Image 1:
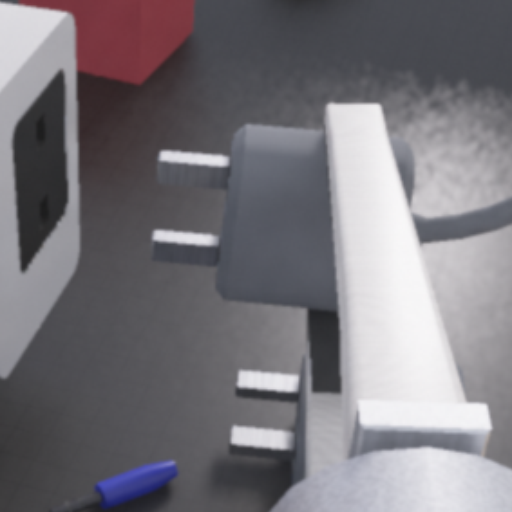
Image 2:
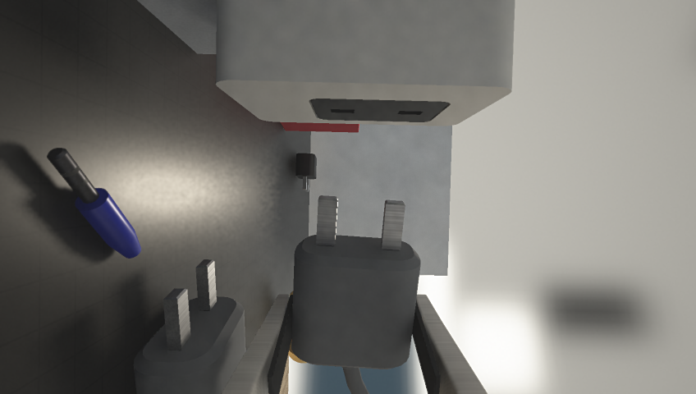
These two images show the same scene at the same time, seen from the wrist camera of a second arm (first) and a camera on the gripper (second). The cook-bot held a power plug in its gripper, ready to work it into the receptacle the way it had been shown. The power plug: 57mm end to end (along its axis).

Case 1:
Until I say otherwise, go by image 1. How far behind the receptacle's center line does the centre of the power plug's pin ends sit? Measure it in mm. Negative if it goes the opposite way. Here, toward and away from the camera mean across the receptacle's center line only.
2.5

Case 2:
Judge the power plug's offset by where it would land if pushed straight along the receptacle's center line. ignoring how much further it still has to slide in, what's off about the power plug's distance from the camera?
it's too far

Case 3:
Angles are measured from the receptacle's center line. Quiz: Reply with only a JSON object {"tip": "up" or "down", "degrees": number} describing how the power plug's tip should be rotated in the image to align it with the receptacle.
{"tip": "up", "degrees": 5}

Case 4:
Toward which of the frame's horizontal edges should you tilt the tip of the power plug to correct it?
Toward the top edge

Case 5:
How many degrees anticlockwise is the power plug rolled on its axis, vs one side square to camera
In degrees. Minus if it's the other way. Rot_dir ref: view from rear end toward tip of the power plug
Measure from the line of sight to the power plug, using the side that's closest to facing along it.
33

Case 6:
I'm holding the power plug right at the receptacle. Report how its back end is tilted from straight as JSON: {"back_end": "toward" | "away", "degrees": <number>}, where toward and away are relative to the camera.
{"back_end": "away", "degrees": 12}

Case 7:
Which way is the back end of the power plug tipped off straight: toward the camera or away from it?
The back end is tipped away from the camera.

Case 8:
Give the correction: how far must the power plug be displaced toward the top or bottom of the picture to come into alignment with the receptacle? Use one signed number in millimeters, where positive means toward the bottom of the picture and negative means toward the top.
-3.1 mm

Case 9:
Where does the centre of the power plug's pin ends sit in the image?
(154, 207)

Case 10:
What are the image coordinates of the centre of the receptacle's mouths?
(42, 172)

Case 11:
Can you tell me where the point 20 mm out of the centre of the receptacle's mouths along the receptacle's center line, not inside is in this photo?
(120, 187)

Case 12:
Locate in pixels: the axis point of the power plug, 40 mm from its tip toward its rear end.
(323, 223)

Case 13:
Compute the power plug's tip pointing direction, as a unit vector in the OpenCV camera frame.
[-0.99, -0.11, 0.08]

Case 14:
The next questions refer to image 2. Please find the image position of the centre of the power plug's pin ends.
(361, 199)

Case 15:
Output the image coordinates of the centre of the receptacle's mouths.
(376, 112)

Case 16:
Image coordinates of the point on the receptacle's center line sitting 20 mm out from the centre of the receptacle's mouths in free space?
(374, 173)

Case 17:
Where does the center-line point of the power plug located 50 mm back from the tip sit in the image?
(351, 332)

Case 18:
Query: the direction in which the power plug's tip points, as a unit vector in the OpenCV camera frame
[0.07, -0.97, -0.25]

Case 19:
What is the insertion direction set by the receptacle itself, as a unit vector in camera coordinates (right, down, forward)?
[0.03, -1.00, -0.02]

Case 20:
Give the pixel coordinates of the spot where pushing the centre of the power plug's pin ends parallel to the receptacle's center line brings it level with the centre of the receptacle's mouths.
(364, 111)

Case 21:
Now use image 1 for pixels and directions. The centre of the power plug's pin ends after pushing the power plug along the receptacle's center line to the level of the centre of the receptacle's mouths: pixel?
(43, 186)

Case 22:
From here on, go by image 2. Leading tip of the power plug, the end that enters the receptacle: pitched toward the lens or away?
Toward the lens

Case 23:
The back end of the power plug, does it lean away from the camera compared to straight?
Yes

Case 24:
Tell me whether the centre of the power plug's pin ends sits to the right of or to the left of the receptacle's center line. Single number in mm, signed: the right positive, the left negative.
-4.0

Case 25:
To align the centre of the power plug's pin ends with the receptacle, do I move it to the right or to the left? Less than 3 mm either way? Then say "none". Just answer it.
right
